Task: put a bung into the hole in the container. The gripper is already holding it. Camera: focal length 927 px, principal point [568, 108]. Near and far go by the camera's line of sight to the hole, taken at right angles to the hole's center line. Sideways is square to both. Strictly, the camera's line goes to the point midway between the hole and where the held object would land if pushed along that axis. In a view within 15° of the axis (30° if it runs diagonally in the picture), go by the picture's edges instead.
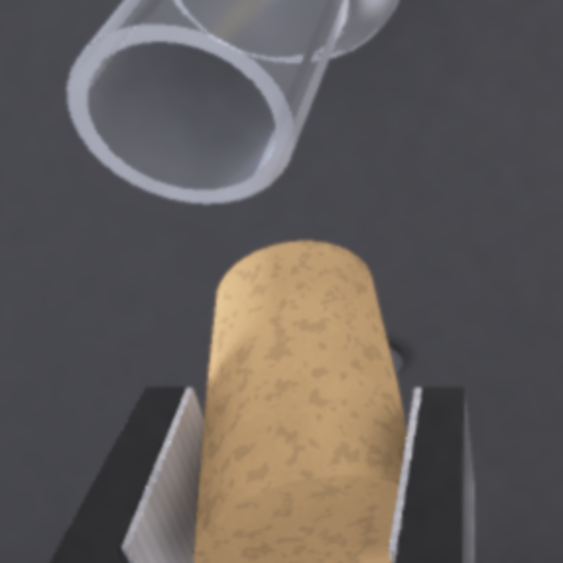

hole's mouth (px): [182, 120]
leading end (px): [296, 294]
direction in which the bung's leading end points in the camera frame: [-0.27, -0.61, 0.75]
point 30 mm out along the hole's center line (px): [102, 259]
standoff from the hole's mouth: 8.2 mm
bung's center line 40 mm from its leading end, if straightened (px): [222, 524]
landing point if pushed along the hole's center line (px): [308, 258]
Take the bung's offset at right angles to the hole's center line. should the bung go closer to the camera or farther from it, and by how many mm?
closer to the camera, 19.4 mm
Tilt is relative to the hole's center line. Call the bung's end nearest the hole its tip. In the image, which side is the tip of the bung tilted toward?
Left
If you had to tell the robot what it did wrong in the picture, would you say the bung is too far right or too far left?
I'd say it's too far right.
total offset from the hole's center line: 32.9 mm
